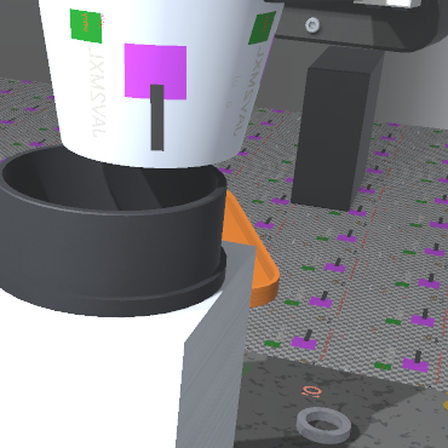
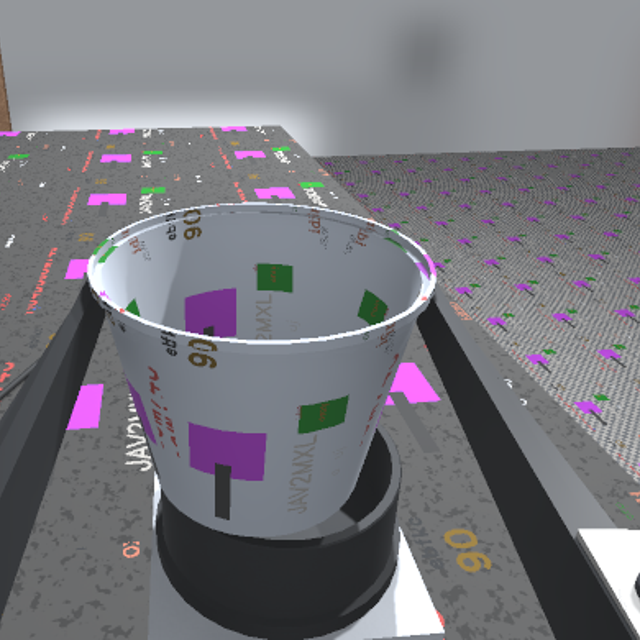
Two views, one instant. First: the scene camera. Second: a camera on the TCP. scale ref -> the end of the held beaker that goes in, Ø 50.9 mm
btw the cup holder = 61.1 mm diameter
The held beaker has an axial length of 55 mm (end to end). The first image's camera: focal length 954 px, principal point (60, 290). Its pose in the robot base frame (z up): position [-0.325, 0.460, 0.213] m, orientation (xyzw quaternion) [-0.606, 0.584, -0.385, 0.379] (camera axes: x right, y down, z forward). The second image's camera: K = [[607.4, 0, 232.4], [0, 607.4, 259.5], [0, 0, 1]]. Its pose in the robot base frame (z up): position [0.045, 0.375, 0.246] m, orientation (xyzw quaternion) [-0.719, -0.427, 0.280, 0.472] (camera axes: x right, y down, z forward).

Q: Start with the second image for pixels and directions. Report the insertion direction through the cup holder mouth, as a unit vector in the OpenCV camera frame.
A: [0.00, 0.92, 0.40]
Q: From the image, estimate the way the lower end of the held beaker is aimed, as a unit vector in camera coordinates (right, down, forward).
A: [0.00, 0.92, 0.40]
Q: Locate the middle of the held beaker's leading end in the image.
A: (256, 455)
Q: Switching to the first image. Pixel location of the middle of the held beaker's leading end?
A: (150, 141)
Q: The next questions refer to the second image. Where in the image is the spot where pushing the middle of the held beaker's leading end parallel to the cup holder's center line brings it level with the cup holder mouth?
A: (255, 479)
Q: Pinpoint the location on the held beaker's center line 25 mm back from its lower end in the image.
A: (257, 372)
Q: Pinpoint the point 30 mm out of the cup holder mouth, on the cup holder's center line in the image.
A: (282, 357)
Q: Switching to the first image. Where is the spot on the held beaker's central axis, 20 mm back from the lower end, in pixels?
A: (154, 71)
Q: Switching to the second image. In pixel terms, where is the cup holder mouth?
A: (278, 449)
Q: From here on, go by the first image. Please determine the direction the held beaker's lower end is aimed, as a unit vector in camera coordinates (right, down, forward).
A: [-0.02, 0.91, 0.42]
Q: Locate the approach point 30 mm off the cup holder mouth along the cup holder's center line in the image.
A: (114, 67)
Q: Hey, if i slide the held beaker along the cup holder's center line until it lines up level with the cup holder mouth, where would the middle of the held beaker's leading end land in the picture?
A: (148, 168)
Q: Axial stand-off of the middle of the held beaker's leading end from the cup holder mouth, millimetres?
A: 8.0 mm
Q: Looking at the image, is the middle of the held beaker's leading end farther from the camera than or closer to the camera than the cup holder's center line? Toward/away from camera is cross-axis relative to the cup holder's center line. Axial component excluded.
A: farther
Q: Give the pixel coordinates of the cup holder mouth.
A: (109, 174)
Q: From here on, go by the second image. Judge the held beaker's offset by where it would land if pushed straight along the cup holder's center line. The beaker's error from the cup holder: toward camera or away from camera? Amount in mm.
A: Toward camera, 11.8 mm.
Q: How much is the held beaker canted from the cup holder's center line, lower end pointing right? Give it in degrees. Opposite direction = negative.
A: 0.0
